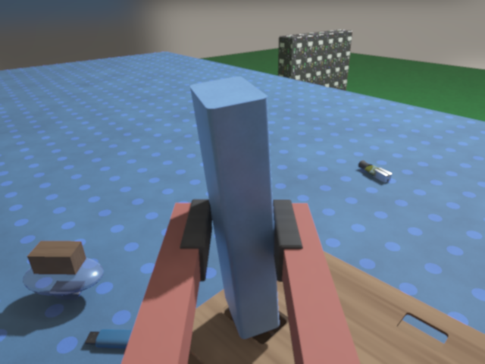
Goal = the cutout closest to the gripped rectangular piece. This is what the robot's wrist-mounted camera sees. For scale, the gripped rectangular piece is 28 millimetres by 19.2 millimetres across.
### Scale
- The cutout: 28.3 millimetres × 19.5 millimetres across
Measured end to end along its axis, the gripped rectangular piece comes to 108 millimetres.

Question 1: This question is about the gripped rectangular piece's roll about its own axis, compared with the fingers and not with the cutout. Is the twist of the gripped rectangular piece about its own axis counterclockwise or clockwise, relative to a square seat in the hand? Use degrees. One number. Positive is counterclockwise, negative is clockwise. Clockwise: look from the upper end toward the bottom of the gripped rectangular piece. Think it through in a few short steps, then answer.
Across its bottom, its midline runs from [232, 315] to [269, 303]
Square in the fingers, that would run from [231, 310] to [270, 308]
So it's rolled about 19° counterclockwise
Final answer: 19

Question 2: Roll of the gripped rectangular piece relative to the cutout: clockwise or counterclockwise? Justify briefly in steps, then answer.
Across its bottom, its midline runs from [232, 315] to [269, 303]
Matched to the cutout, that would run from [236, 322] to [264, 297]
So it's rolled about 26° clockwise
Final answer: Clockwise

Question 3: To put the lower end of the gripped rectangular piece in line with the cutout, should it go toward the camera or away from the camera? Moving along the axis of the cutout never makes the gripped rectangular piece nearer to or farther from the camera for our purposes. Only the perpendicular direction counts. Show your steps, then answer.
Bottom at [250, 309], cutout at [254, 315]
Gap along the axis ≈ 8.5 mm
Pushed straight in, it lands at [251, 321]
Its miss has a component of 6.5 px toward the camera
Scale that way ≈ 1.61 px/mm
Offset = 6.5 / 1.61 = 4.0 mm
Final answer: Away

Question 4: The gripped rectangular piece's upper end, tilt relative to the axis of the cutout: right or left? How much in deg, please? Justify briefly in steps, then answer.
Bottom at [250, 309]
50 mm back along its center line: [241, 228]
If it were straight, that would be at [249, 223]
The difference has a component of 7.8 px left
At about 2.42 px/mm, that's 7.8 / 2.42 = 3.2 mm
Its upper end leans asin(3.2 / 50) = 4° that way, so its bottom points right
Final answer: 4° left

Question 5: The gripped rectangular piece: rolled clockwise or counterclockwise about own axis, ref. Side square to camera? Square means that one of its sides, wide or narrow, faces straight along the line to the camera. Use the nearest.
Counterclockwise

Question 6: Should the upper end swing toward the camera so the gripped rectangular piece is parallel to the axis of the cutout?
No

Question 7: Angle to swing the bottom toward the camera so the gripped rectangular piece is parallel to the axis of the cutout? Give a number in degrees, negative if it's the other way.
4

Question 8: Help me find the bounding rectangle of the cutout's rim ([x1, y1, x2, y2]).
[221, 290, 289, 344]

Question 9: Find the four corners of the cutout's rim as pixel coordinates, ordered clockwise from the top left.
[221, 310], [248, 290], [289, 319], [262, 344]

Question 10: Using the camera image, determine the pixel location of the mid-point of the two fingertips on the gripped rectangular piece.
[241, 215]

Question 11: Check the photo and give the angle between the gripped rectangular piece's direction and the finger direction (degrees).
84
